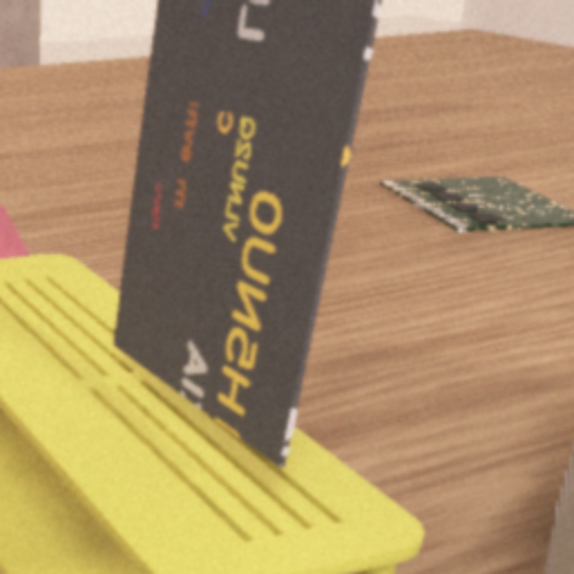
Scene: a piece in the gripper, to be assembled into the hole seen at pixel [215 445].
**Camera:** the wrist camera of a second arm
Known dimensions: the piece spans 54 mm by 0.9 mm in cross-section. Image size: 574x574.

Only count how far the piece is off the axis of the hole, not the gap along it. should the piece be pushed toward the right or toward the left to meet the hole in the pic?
toward the right
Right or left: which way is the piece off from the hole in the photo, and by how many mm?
Left, 4.9 mm
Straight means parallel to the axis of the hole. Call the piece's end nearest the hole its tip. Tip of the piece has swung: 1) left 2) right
1
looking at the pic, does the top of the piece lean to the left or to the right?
right
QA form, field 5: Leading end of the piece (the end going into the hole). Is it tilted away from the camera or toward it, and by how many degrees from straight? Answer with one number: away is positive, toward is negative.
-6°
